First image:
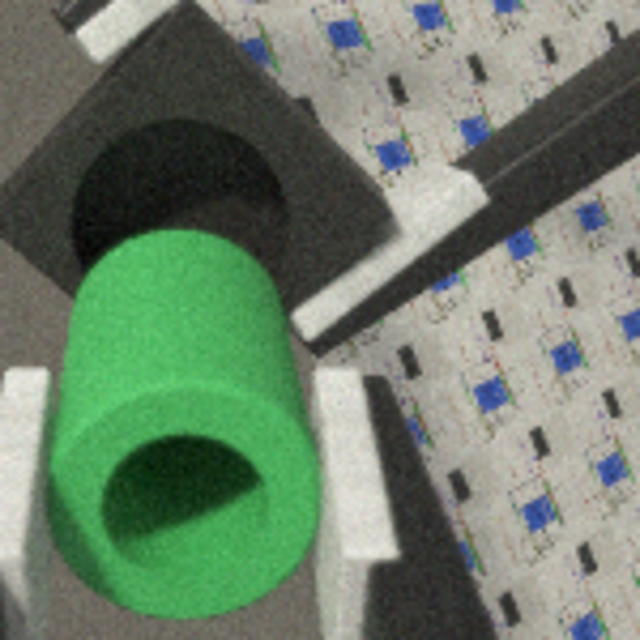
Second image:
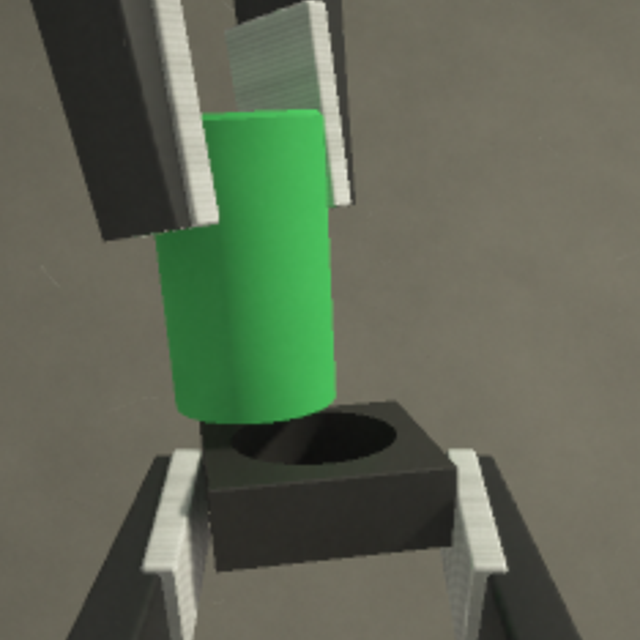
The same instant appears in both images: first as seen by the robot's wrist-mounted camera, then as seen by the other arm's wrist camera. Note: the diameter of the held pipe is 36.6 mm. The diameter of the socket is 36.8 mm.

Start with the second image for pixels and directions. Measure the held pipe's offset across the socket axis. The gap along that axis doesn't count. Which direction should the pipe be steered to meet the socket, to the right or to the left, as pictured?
It should be steered to the right.
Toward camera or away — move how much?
11 mm toward the camera.
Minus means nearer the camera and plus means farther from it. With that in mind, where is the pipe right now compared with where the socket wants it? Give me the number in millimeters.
+11 mm
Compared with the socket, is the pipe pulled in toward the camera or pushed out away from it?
Pushed out
